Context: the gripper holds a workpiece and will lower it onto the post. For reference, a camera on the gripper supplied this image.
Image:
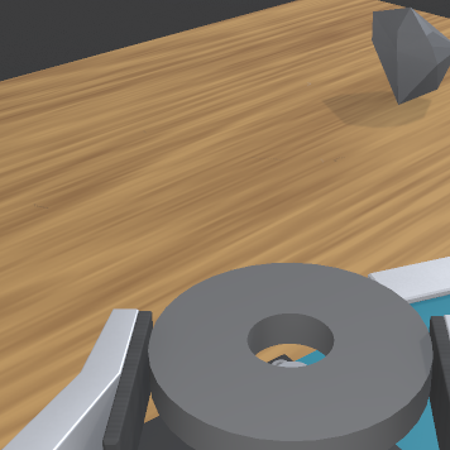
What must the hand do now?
It's lined up and straight, so slide it straight on.
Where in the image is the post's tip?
(293, 374)
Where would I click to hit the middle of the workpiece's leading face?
(290, 370)
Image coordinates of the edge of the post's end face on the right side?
(313, 375)
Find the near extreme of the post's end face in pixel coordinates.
(293, 388)
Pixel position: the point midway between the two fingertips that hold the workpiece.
(290, 344)
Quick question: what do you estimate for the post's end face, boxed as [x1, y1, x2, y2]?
[272, 361, 313, 388]
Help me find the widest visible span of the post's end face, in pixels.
41 px
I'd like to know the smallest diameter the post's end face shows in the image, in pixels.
27 px
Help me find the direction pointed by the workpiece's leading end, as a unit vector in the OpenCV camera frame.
[-0.01, 0.94, 0.35]
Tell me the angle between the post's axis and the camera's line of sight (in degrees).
51.4°
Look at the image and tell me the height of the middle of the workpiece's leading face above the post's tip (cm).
0.15 cm
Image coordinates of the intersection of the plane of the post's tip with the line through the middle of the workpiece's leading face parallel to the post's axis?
(290, 377)
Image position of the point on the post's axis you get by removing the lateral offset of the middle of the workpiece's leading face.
(293, 367)
